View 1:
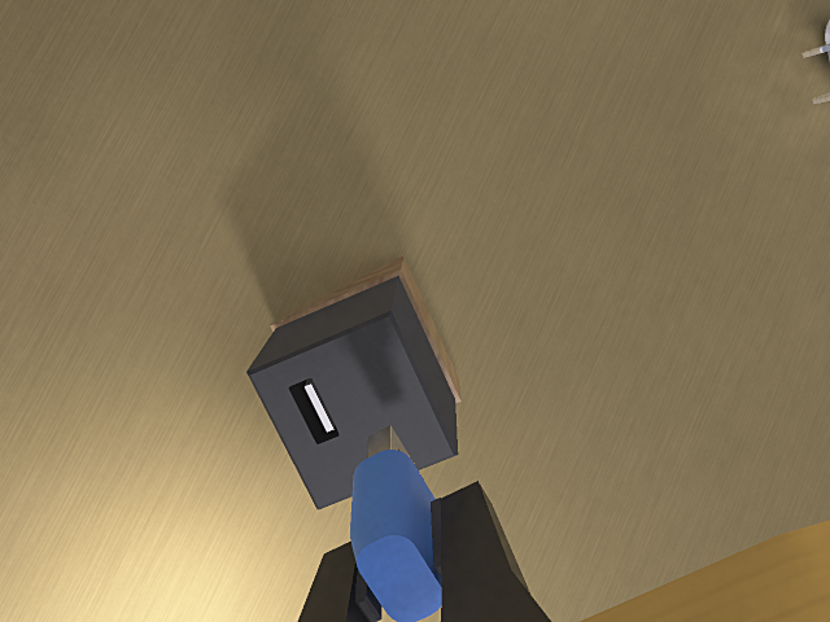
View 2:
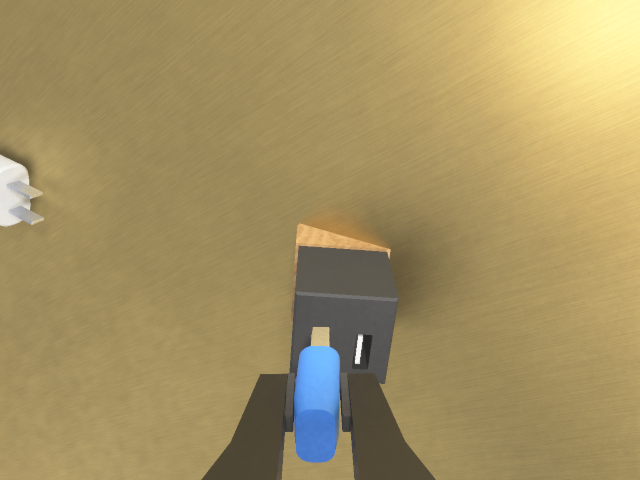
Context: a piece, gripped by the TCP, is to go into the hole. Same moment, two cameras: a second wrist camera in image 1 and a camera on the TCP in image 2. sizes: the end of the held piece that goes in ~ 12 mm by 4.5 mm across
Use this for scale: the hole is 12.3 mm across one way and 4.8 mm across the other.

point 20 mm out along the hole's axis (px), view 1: (296, 457)
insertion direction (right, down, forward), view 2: [0.00, -0.43, 0.90]
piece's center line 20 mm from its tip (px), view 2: (318, 393)
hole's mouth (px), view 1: (314, 411)

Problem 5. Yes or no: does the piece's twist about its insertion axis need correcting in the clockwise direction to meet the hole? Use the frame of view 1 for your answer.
Yes
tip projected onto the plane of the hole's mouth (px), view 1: (399, 431)
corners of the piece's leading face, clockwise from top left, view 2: (312, 326), (329, 326), (329, 366), (312, 365)
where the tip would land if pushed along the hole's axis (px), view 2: (321, 321)

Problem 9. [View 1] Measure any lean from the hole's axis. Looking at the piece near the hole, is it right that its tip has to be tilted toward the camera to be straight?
No

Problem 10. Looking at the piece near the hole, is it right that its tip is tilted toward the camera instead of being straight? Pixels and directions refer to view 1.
Yes

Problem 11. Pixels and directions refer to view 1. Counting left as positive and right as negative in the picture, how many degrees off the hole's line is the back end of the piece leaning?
-4°

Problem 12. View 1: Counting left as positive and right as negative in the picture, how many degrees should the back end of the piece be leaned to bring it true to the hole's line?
4°
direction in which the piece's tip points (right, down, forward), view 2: [0.04, -0.36, 0.93]
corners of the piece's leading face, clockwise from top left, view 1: (367, 436), (390, 424), (424, 480), (401, 491)
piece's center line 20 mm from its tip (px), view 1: (398, 521)
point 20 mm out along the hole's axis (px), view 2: (367, 399)
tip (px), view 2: (321, 346)
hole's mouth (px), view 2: (362, 352)
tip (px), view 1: (396, 458)

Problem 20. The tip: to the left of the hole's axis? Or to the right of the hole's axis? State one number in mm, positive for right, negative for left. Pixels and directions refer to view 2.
-11.2

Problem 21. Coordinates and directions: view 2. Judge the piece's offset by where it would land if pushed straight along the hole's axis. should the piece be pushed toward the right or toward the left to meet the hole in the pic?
toward the right
